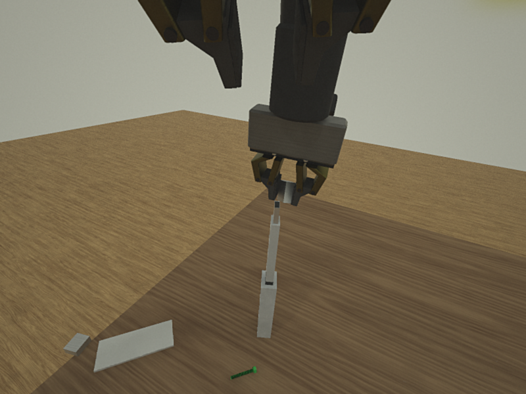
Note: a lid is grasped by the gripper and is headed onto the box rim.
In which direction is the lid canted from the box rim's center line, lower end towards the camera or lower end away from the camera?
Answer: towards
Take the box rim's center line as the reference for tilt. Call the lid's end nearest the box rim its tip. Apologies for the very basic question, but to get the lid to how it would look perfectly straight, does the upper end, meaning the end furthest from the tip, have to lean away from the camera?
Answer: No
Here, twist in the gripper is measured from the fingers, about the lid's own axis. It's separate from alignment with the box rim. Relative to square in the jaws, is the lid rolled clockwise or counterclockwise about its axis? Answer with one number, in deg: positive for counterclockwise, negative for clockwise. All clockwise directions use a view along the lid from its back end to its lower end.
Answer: 29.8
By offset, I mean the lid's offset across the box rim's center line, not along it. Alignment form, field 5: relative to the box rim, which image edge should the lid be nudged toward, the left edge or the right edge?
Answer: Left edge
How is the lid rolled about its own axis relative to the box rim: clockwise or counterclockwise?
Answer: counterclockwise
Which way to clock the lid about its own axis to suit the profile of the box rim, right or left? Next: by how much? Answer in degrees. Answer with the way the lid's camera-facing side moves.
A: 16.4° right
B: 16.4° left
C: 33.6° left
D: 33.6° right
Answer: B
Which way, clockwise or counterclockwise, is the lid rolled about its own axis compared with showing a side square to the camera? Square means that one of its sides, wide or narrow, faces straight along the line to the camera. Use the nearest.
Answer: counterclockwise
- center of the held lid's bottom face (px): (284, 201)
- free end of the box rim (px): (277, 204)
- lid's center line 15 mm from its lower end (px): (286, 189)
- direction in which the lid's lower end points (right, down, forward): [-0.14, 0.98, 0.14]
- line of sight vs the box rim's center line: 59.1°
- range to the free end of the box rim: 29.8 cm
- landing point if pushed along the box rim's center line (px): (284, 204)
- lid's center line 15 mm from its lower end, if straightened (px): (285, 190)
